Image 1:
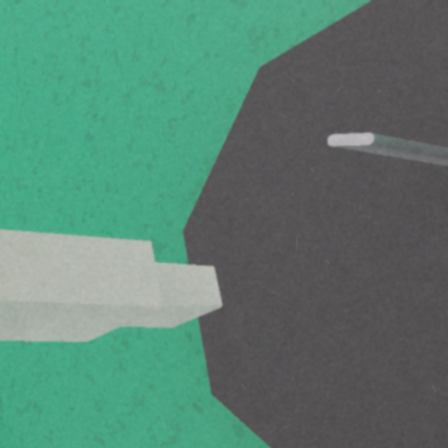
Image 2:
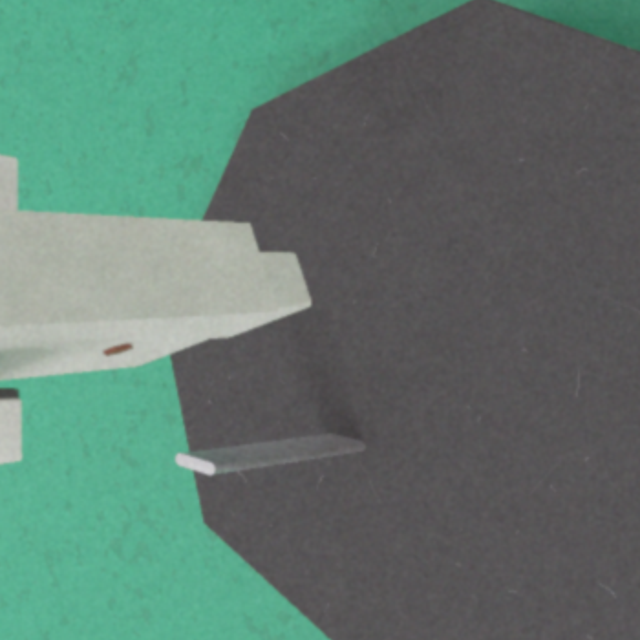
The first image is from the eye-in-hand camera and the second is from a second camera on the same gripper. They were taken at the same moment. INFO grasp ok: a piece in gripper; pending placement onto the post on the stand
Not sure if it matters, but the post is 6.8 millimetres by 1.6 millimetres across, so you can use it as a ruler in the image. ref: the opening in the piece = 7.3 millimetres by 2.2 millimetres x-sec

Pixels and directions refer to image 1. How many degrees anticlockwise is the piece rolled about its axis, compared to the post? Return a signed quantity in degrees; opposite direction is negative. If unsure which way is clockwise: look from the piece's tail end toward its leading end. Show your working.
Across its leading end, its midline runs from [188, 278] to [196, 317]
Matched to the post, that would run from [195, 277] to [189, 318]
So it's rolled about 27° anticlockwise
Answer: 27
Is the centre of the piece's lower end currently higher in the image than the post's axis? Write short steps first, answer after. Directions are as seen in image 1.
Leading end at [192, 298], post at [350, 139]
Gap along the axis ≈ 10.1 mm
Pushed straight on, it lands at [237, 299]
Its miss has a component of 168.5 px toward the bottom of the picture
Scale that way ≈ 6.64 px/mm
Offset = 168.5 / 6.64 = 25.4 mm
Answer: No
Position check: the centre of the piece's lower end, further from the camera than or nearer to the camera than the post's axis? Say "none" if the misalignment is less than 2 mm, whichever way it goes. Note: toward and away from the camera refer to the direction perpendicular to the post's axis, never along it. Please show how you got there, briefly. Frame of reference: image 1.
Image 1: leading end at [192, 298], post at [350, 139]
Image 2: leading end at [261, 295], post at [194, 464]
Let g be the gap along the axis, d the offset away from image 1's camera, and s the offset downward in image 1
s ≈ 25.4 mm
In image 1 it looks 13.5 mm out along the axis: 0.56 g + 0.82 d - 0.15 s = 13.5
In image 2 it looks -10.9 mm out along the axis: 0.64 g - 0.71 d - 0.28 s = -10.9
Solving: g = 10.0 mm, d = 14.3 mm
Answer: Further
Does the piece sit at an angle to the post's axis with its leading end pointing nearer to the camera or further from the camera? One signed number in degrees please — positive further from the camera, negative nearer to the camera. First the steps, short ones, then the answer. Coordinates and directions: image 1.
Leading end at [192, 298]
30 mm back along its center line: [26, 290]
If it were straight, that would be at [38, 295]
The difference has a component of 13.2 px further from the camera
At about 4.33 px/mm, that's 13.2 / 4.33 = 3.0 mm
Its tail end leans asin(3.0 / 30) = 6° that way, so its leading end points nearer to the camera
Answer: -6
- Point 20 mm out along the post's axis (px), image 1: [254, 122]
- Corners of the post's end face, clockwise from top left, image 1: [328, 134], [374, 132], [372, 144], [327, 146]
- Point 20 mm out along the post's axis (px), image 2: [92, 478]
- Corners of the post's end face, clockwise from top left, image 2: [176, 452], [215, 464], [213, 475], [175, 463]
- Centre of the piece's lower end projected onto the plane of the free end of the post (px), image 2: [311, 296]
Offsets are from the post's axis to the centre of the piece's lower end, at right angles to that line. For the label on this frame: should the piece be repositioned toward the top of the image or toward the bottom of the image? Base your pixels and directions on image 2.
Bottom
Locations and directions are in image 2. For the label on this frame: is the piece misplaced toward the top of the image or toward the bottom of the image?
Top
